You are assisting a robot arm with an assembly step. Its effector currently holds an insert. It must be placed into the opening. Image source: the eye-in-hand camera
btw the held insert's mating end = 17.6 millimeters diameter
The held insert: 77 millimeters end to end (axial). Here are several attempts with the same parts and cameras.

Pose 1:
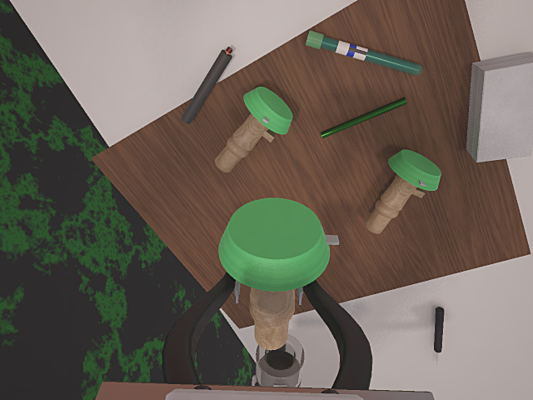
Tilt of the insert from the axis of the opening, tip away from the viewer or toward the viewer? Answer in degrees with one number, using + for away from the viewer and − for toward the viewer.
0

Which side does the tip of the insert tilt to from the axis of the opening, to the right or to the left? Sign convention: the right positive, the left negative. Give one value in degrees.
0

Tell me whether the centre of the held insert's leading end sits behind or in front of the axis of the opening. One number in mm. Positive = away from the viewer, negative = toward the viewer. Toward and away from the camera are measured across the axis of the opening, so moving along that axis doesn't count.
-3.1
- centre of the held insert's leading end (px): [271, 335]
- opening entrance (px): [280, 353]
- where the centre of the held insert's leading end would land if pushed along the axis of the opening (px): [270, 358]
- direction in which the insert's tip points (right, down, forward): [-0.01, 0.80, 0.60]
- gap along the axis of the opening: 23.0 mm

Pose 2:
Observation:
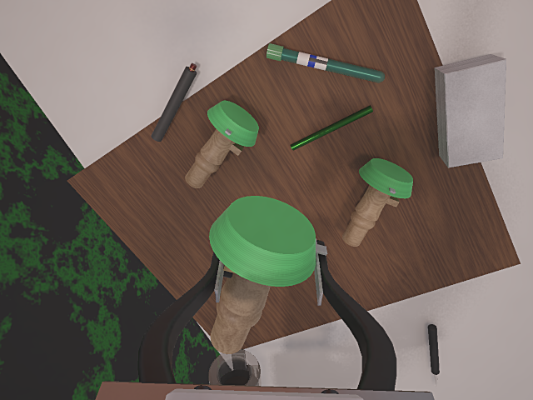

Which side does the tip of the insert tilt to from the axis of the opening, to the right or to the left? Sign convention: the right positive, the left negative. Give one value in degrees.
-18

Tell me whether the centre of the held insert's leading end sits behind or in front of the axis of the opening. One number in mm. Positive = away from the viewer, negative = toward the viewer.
4.4
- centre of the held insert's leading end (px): [226, 339]
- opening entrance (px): [234, 371]
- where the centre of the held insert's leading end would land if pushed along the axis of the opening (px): [230, 365]
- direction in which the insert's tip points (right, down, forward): [-0.29, 0.81, 0.51]
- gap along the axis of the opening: 22.5 mm

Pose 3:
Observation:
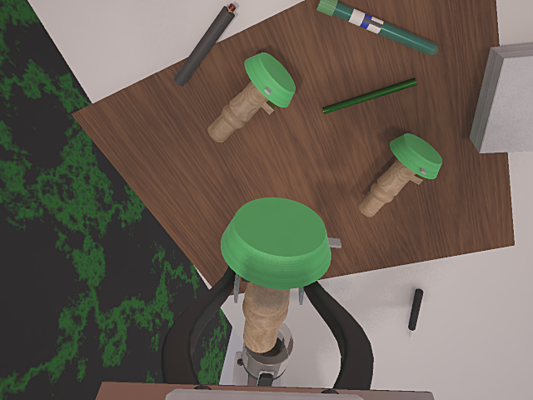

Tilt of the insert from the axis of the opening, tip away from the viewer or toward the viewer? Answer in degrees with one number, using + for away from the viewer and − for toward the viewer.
-8

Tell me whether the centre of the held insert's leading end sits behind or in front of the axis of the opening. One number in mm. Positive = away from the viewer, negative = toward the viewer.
-6.9
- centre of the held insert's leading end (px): [259, 338]
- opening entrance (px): [268, 339]
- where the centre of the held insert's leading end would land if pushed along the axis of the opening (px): [257, 349]
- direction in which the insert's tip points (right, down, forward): [-0.12, 0.81, 0.57]
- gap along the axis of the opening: 13.9 mm

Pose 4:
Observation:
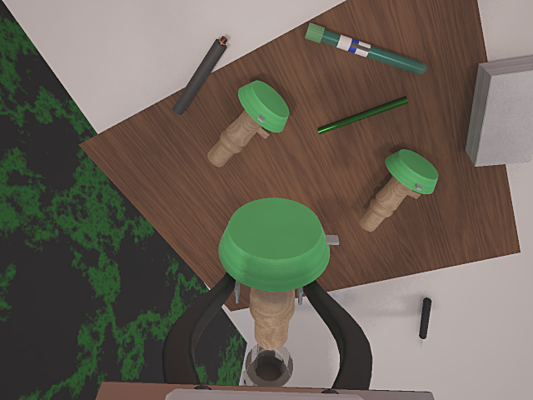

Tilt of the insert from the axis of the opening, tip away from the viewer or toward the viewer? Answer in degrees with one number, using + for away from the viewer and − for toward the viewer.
-5

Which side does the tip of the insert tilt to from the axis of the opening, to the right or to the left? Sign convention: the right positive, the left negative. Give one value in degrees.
2

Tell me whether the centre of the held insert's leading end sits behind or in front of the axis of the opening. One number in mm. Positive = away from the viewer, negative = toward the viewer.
2.1
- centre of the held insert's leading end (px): [271, 335]
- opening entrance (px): [269, 364]
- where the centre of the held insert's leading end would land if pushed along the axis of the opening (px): [268, 360]
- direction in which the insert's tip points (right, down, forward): [-0.01, 0.80, 0.60]
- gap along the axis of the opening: 30.6 mm

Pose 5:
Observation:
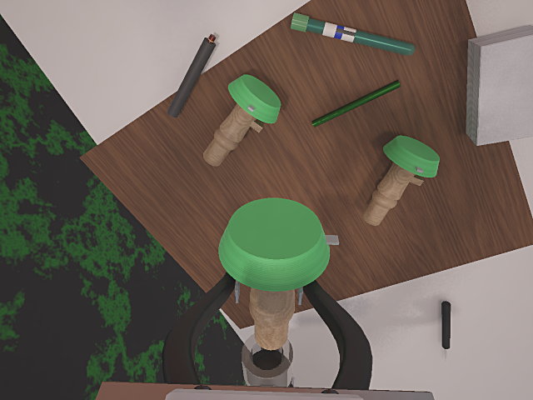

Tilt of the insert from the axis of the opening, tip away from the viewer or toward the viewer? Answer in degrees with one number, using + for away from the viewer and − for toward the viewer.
0

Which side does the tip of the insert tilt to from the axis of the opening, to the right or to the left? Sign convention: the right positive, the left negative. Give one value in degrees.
-2

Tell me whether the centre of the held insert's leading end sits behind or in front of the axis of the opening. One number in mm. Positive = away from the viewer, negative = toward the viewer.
3.7
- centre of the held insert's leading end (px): [271, 335]
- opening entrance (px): [267, 352]
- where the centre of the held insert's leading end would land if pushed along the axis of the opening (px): [271, 346]
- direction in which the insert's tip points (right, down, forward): [-0.01, 0.80, 0.60]
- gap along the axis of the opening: 10.3 mm

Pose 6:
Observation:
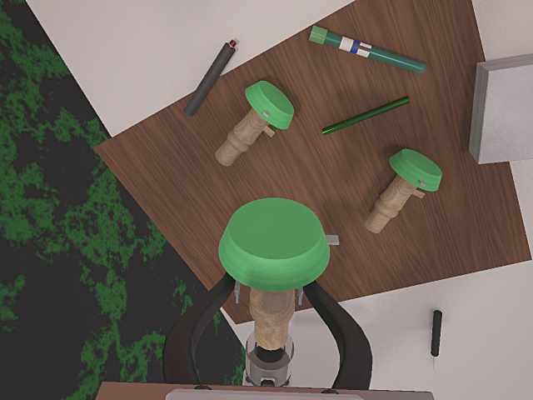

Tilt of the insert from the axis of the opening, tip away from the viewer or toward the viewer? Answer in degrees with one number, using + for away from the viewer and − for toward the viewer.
0

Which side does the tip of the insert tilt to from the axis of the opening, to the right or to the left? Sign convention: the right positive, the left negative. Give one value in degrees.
1

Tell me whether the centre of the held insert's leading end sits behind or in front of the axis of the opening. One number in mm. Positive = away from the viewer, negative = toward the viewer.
-4.8
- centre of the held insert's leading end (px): [271, 335]
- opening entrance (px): [269, 346]
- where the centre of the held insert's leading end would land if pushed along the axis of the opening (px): [269, 354]
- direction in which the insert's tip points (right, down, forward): [-0.01, 0.80, 0.60]
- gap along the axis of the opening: 19.3 mm
